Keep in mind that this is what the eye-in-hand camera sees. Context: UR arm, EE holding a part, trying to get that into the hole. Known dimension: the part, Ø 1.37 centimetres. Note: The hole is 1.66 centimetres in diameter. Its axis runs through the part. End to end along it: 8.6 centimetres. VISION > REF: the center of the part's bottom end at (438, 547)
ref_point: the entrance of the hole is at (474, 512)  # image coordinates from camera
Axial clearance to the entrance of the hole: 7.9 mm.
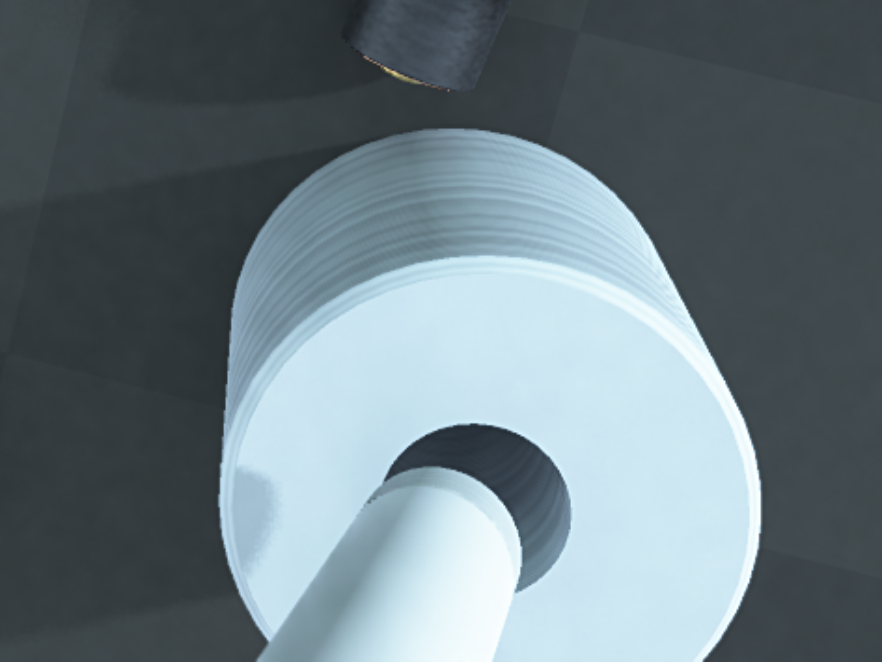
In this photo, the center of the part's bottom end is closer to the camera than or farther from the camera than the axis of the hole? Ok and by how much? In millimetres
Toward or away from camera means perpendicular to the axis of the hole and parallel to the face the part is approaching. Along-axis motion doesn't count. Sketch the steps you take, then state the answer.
Leading end at (438, 547), hole at (474, 512)
Gap along the axis ≈ 7.9 mm
Pushed straight in, it lands at (432, 505)
Its miss has a component of 13.0 px closer to the camera
Scale that way ≈ 10.73 px/mm
Offset = 13.0 / 10.73 = 1.2 mm
So: closer, 1.2 mm
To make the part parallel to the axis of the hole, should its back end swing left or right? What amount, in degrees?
right, 9°
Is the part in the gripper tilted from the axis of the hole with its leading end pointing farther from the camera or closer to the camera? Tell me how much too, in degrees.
farther, 14°
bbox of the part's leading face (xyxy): [368, 476, 509, 618]
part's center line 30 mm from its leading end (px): (387, 650)
